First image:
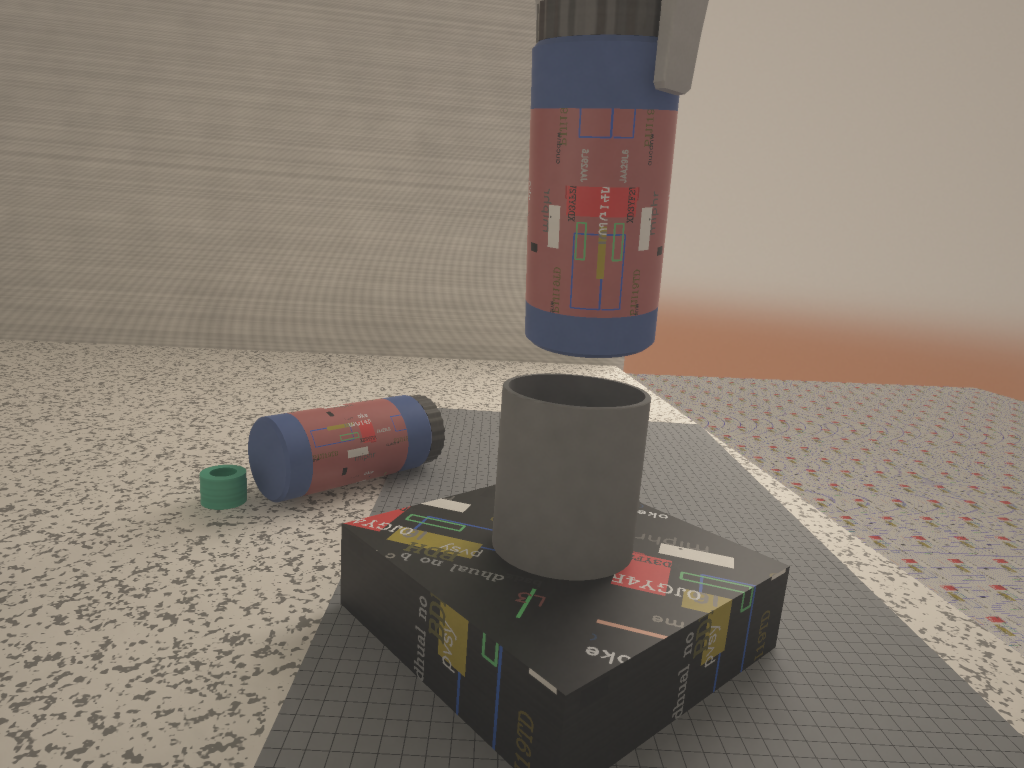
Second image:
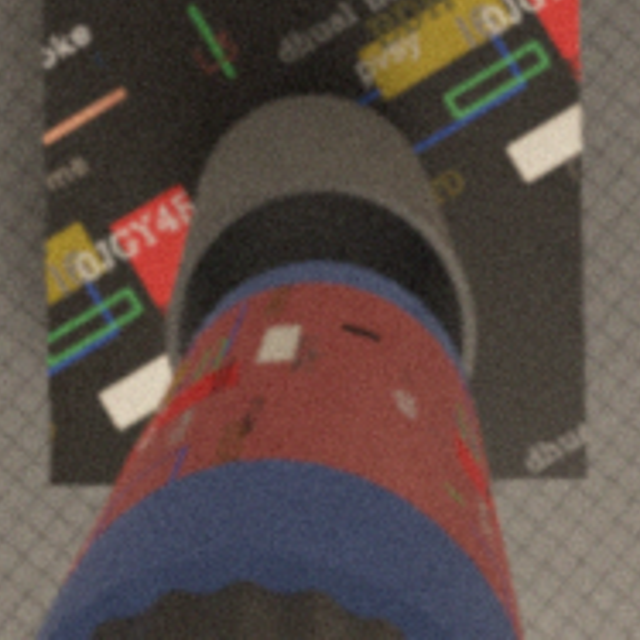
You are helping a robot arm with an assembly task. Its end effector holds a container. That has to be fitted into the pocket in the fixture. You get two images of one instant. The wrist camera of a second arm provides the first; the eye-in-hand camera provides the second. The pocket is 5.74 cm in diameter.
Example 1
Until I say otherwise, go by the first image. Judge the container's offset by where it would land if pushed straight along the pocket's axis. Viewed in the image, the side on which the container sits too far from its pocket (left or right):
Right
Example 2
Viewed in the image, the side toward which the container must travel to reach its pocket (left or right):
Left
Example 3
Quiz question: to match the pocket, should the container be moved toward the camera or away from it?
Toward it
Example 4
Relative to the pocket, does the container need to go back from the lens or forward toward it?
Forward toward the lens, 3.5 mm.
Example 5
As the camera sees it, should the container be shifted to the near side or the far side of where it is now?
the near side
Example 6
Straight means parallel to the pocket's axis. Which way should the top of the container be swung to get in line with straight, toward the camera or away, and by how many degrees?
Away from the camera, 9°
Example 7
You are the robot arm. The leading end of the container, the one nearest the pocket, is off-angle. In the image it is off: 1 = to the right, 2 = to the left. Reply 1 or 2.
1
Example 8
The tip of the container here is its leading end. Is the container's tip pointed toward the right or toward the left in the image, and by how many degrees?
Toward the right, 2°
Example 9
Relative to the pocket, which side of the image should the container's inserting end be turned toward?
Left
